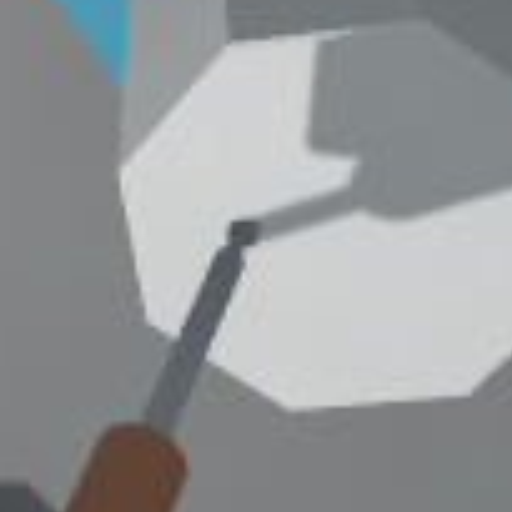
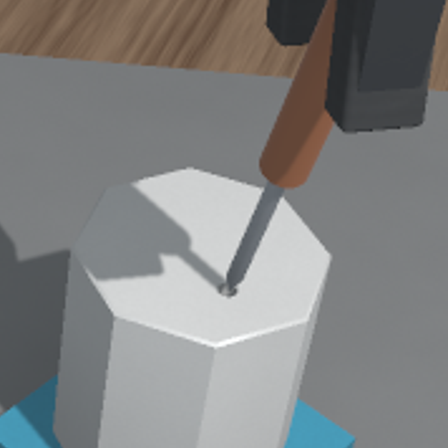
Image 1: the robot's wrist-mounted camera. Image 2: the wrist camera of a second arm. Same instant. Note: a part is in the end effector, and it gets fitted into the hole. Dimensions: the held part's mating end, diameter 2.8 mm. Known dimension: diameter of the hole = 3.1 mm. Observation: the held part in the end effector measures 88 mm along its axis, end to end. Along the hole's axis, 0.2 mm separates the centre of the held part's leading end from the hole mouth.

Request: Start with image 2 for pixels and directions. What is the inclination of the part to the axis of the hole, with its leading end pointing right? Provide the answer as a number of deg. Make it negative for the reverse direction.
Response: -8

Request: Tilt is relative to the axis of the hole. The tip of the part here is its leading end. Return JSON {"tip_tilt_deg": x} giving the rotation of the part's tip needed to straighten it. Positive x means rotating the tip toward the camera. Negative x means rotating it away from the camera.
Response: {"tip_tilt_deg": 13}

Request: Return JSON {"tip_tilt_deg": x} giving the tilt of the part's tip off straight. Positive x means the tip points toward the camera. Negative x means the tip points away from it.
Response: {"tip_tilt_deg": -13}

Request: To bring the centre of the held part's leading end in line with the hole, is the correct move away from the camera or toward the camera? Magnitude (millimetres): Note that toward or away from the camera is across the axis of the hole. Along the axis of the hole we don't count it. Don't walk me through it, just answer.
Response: Away, 0.5 mm
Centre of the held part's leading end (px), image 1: (240, 236)
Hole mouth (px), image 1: (246, 234)
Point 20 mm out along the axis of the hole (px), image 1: (253, 364)
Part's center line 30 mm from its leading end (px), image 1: (152, 436)
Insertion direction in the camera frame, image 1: [0.17, -0.43, 0.89]
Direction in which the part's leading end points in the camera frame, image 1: [0.41, -0.44, 0.80]
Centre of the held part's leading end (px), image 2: (228, 290)
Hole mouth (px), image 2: (227, 288)
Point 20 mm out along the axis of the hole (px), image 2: (245, 193)
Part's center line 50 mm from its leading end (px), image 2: (317, 93)
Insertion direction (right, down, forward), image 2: [-0.07, 0.76, 0.64]
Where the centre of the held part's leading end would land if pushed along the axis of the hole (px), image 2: (228, 290)
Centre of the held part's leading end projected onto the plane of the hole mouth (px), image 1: (240, 235)

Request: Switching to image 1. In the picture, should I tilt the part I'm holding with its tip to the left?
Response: Yes
